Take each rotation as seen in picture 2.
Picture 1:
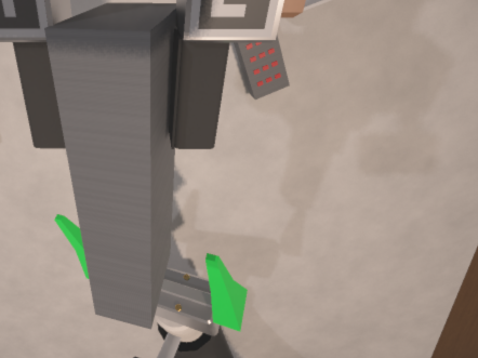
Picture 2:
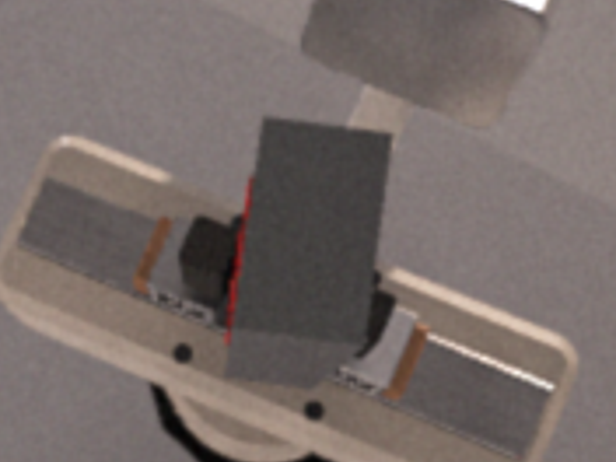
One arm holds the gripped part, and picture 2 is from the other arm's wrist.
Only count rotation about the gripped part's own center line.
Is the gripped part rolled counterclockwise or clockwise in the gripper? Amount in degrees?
Counterclockwise, 15°
